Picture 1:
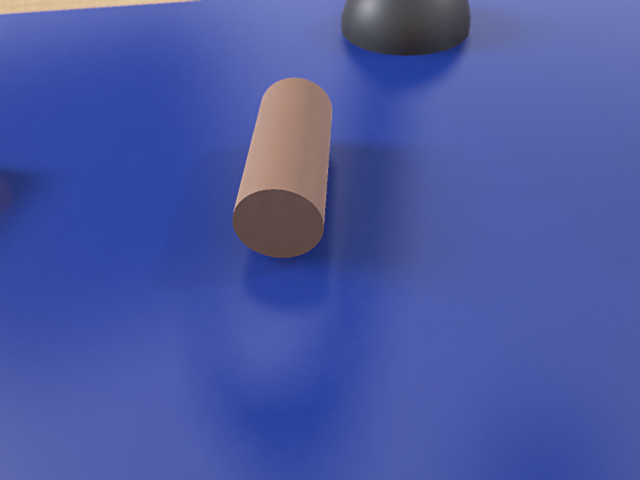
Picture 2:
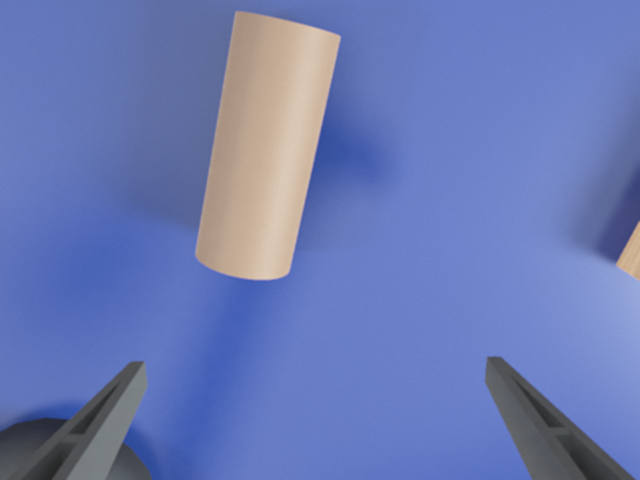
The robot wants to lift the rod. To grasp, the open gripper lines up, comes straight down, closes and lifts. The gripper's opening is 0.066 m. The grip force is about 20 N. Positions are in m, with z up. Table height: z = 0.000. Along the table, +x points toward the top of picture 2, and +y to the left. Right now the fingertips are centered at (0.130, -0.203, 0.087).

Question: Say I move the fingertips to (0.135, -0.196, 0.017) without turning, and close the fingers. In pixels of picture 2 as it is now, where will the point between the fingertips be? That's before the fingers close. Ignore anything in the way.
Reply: (291, 242)

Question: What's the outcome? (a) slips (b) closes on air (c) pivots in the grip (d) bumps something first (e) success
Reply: e

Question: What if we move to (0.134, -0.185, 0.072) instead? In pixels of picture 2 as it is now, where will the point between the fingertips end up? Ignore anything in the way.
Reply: (232, 322)
